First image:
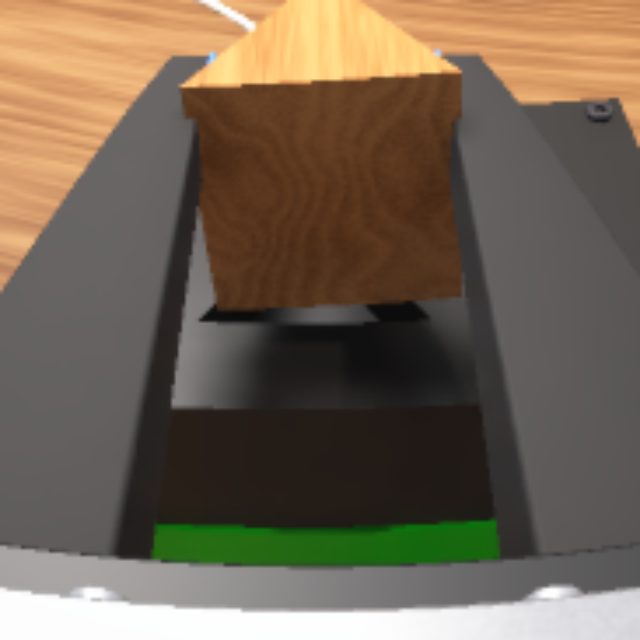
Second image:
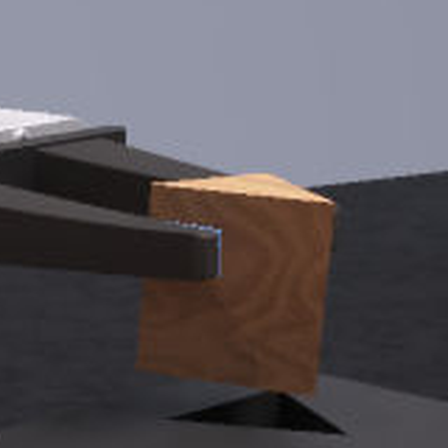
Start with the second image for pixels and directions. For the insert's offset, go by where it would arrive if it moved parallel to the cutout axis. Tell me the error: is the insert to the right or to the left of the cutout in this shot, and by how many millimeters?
To the left, 6.2 millimeters

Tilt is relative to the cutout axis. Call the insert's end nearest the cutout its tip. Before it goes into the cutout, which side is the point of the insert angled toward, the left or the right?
It's angled toward the left.
